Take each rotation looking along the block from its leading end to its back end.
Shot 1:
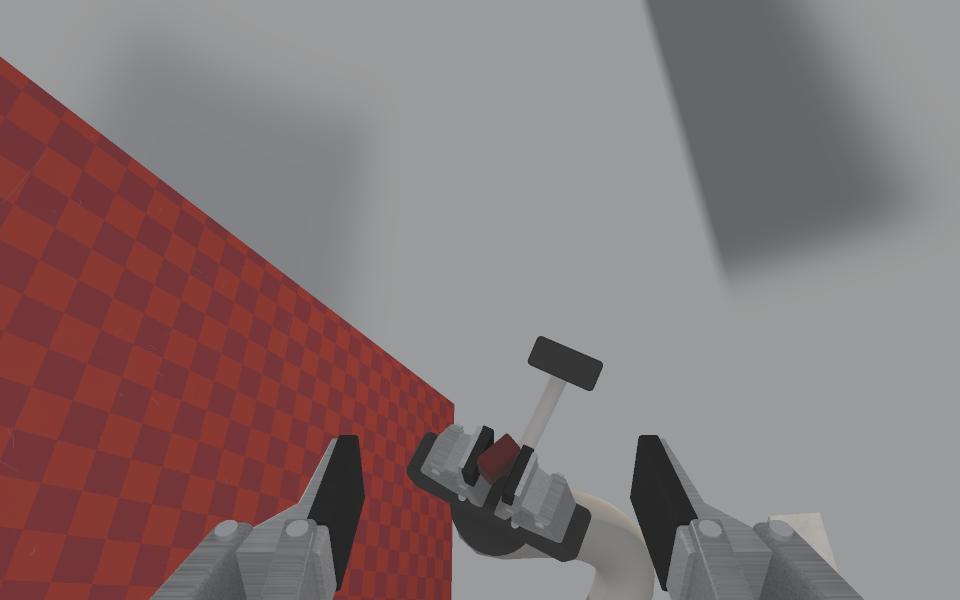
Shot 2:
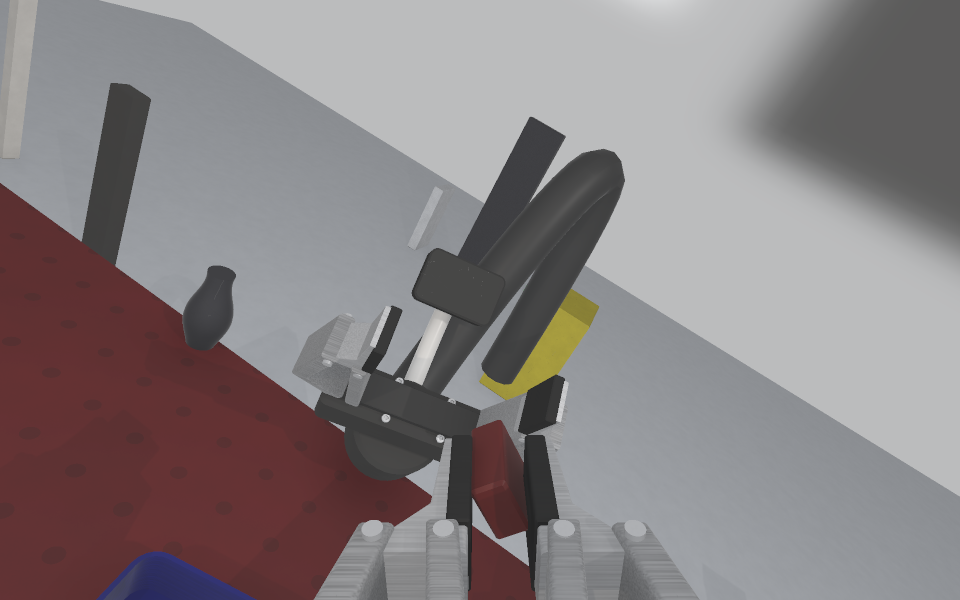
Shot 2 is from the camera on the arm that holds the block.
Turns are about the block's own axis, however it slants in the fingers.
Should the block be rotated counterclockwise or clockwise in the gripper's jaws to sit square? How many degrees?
24.2° counterclockwise
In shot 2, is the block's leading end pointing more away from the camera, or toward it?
Away
